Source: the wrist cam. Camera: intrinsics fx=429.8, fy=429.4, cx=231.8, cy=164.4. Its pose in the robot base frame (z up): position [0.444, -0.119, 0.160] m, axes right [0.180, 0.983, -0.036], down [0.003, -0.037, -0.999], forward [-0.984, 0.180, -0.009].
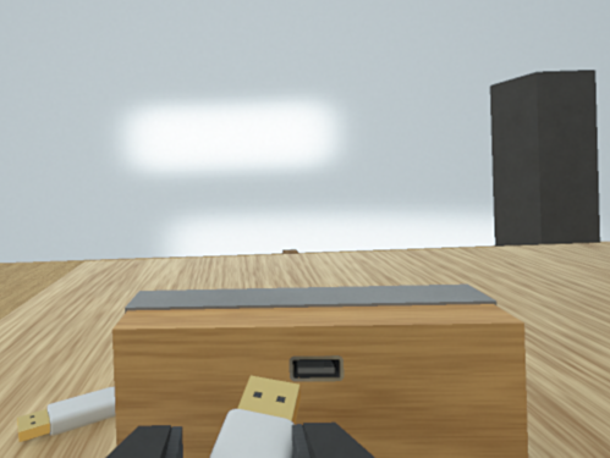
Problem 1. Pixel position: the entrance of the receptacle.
(316, 368)
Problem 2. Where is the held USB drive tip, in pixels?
(275, 387)
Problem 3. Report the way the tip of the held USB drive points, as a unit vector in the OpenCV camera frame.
[0.31, -0.24, 0.92]
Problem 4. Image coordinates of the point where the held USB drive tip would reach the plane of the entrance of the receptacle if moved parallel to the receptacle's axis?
(272, 360)
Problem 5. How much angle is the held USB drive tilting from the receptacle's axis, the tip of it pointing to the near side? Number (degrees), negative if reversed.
+10
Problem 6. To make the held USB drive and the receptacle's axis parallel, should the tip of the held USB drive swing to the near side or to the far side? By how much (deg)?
10 degrees to the far side
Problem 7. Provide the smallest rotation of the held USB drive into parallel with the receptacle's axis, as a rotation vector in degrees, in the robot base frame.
[-3, -12, 16]
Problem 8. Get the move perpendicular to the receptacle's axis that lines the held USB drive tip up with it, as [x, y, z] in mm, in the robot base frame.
[2.7, 11.2, -2.2]
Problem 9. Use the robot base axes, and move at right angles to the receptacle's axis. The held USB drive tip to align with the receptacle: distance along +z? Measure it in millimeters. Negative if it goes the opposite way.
-2.2
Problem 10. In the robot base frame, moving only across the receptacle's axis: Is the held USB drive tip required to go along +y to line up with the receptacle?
Yes
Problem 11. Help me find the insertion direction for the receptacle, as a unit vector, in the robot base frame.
[-0.97, 0.23, 0.00]
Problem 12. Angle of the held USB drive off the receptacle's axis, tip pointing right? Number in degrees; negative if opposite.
+17
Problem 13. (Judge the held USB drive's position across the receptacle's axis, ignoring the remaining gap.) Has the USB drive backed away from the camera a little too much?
No
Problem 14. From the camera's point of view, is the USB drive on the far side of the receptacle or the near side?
The near side
